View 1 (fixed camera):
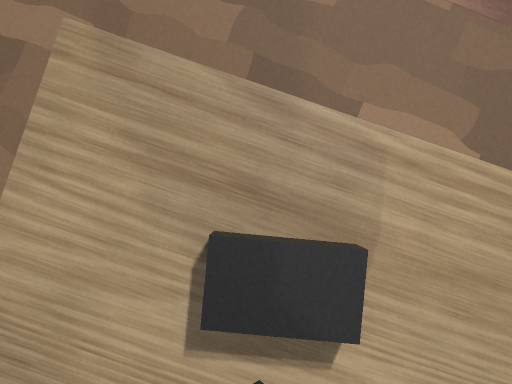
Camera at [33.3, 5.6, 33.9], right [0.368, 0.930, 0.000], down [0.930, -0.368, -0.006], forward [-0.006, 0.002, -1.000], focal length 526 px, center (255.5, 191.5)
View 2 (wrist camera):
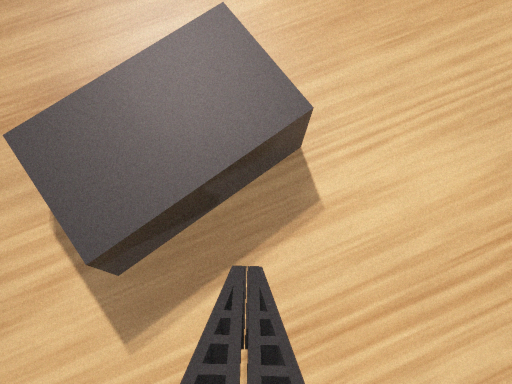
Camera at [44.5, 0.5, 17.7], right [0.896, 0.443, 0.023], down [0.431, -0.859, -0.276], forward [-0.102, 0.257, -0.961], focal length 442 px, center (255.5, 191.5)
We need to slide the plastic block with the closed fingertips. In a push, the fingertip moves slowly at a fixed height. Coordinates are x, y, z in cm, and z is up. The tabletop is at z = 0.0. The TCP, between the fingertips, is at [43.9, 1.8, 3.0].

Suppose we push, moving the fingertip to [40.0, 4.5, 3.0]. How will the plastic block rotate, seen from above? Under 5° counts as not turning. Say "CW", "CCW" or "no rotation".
no rotation

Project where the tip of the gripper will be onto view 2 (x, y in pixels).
[182, 156]

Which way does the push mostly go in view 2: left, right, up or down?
up

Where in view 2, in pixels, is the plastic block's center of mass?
[169, 141]

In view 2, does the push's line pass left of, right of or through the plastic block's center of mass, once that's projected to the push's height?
Through it
